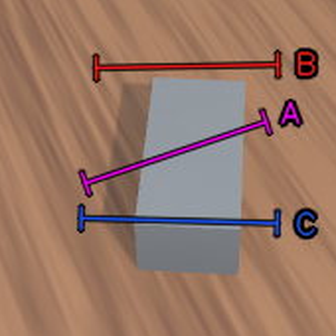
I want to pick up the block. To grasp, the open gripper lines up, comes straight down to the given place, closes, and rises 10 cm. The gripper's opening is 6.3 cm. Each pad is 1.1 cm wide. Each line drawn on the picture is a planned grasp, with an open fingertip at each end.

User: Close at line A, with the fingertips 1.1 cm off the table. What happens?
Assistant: It's held firmly, and lifts cleanly.
